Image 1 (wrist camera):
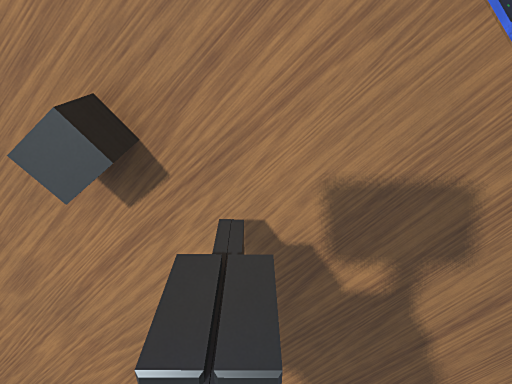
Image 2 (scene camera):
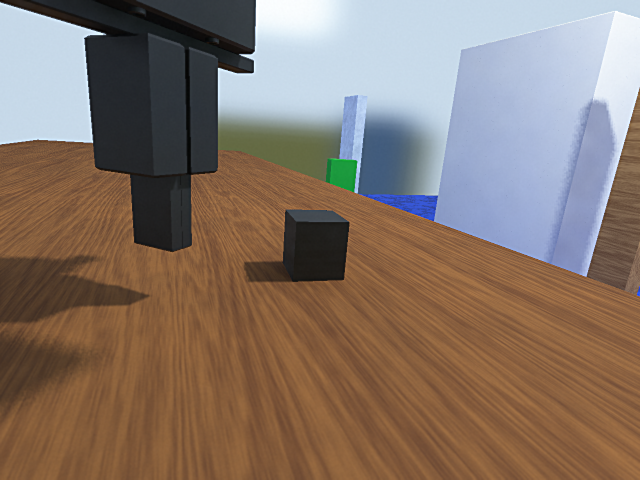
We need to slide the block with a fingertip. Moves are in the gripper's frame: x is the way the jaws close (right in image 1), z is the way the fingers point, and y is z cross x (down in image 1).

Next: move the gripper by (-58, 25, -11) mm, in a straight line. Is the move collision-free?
Yes
